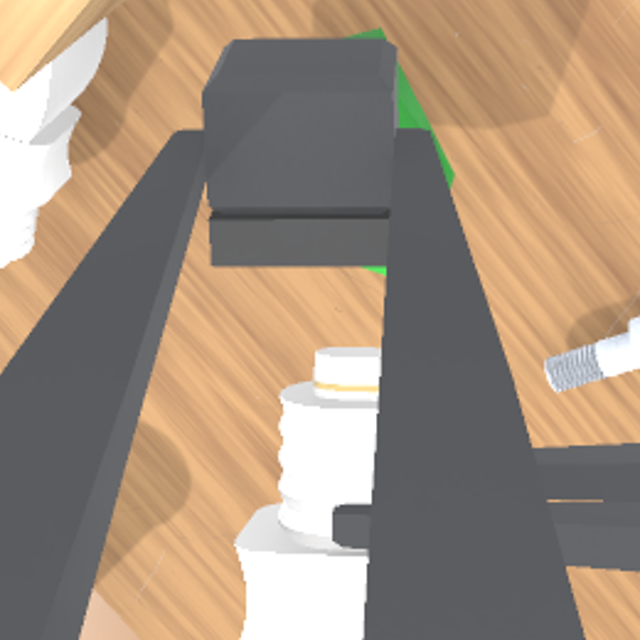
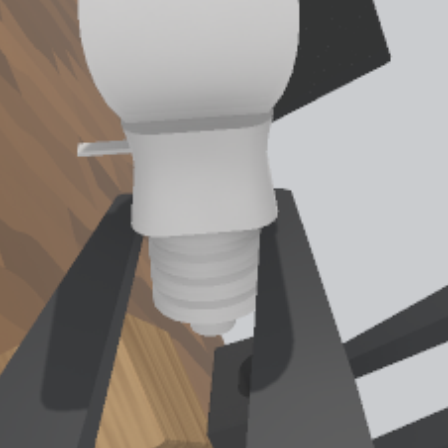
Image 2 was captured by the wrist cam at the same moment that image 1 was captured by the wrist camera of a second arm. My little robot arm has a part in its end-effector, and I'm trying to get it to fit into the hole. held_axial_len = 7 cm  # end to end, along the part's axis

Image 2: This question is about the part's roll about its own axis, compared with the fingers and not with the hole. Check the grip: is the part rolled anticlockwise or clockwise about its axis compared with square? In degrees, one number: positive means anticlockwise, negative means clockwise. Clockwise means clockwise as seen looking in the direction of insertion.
6
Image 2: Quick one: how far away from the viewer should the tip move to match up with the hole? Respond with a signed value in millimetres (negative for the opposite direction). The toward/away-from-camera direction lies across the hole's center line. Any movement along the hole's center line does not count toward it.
5.1
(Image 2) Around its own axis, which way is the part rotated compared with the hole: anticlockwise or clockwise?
anticlockwise
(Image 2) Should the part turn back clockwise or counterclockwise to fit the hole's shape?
clockwise
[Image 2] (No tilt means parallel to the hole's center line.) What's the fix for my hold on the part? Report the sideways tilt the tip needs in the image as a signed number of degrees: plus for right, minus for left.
18°
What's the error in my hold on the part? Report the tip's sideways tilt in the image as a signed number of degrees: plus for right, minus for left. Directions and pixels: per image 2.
-18°
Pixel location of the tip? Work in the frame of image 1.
(358, 352)
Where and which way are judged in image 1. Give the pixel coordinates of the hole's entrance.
(309, 237)
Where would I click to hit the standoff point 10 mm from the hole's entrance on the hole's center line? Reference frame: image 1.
(311, 308)
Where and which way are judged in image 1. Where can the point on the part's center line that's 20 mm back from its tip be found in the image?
(356, 506)
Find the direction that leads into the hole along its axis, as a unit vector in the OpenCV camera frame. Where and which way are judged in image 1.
[0.00, -0.96, -0.29]
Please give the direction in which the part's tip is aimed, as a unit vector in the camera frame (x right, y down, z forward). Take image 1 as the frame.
[0.01, -1.00, 0.02]
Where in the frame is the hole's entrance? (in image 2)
(259, 372)
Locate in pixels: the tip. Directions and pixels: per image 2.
(212, 315)
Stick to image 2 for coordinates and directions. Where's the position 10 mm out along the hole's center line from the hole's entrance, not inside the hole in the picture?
(238, 325)
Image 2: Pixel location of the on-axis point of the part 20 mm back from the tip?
(204, 201)
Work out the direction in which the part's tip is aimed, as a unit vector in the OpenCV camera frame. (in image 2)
[0.03, 0.92, 0.40]
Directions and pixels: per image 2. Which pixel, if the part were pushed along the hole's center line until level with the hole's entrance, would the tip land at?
(251, 397)
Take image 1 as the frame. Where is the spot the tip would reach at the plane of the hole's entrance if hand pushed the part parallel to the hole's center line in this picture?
(356, 232)
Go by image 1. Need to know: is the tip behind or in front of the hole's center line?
behind
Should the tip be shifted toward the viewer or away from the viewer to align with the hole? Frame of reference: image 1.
toward
